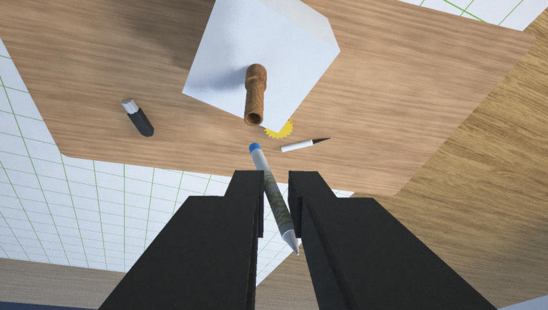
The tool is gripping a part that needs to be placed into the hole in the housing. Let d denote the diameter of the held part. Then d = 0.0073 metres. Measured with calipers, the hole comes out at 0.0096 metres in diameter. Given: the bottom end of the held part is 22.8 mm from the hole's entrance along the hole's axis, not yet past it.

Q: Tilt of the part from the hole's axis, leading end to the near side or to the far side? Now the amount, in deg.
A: far side, 15.9°

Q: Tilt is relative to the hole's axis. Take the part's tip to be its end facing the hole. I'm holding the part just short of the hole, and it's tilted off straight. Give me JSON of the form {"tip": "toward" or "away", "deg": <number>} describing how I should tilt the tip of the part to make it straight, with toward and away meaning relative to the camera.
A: {"tip": "toward", "deg": 15.9}

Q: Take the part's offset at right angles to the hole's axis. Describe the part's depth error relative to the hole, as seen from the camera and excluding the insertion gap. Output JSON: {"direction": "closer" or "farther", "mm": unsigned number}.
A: {"direction": "farther", "mm": 4.5}

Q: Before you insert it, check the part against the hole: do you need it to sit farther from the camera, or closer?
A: Closer

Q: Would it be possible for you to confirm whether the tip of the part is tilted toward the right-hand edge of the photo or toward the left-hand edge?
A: It is tilted toward the left-hand edge.

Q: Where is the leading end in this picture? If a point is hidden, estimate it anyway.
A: [254, 147]

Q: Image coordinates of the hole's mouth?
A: [253, 119]

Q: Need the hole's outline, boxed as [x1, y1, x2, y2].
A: [246, 113, 260, 124]

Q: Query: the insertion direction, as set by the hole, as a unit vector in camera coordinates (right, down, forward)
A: [-0.01, -0.72, 0.69]

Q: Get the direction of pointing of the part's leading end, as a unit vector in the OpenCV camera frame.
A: [-0.26, -0.51, 0.82]

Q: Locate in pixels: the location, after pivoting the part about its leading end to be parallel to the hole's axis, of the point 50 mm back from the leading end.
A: [250, 214]
